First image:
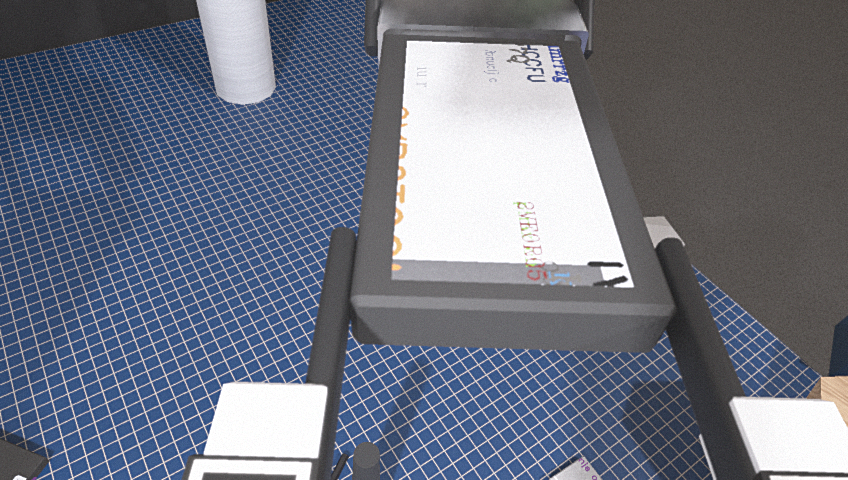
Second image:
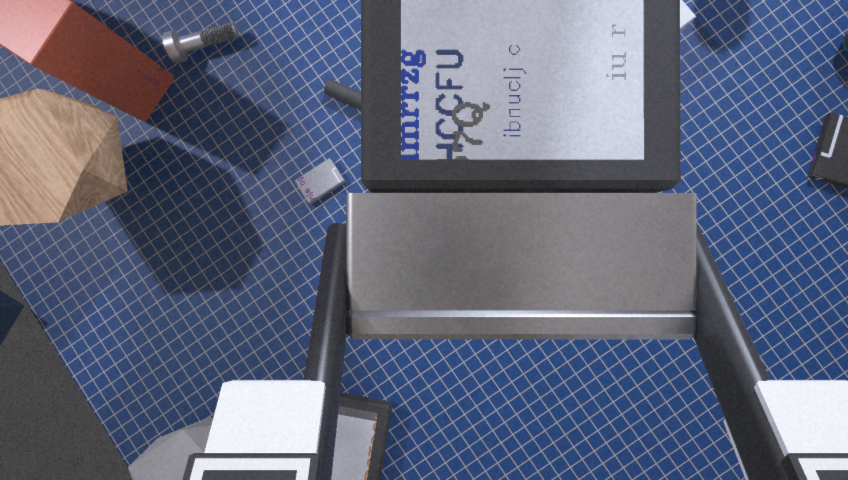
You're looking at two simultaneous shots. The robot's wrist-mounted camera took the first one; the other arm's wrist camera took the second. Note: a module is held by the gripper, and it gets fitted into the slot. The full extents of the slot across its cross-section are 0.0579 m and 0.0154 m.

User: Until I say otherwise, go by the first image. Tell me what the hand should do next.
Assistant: It's lined up and straight, so push it straight in.

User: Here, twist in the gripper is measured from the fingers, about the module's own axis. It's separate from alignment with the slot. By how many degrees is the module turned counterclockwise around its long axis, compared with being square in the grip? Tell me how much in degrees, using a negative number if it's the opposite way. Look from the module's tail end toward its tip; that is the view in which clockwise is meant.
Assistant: 0
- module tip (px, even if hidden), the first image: [479, 58]
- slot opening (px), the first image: [480, 56]
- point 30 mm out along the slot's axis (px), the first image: [486, 114]
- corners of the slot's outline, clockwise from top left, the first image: [382, 28], [583, 35], [571, 83], [383, 76]
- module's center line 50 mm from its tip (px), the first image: [491, 165]
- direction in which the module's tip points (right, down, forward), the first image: [0.02, -0.73, 0.68]
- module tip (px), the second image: [515, 192]
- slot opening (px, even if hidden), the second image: [513, 198]
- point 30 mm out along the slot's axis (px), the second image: [513, 38]
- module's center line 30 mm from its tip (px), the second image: [515, 33]
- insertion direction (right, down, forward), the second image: [0.00, 1.00, -0.01]
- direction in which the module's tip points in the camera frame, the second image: [0.00, 1.00, -0.01]
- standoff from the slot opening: 1.1 mm
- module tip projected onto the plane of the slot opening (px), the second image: [515, 198]
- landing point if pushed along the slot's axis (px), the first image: [479, 56]
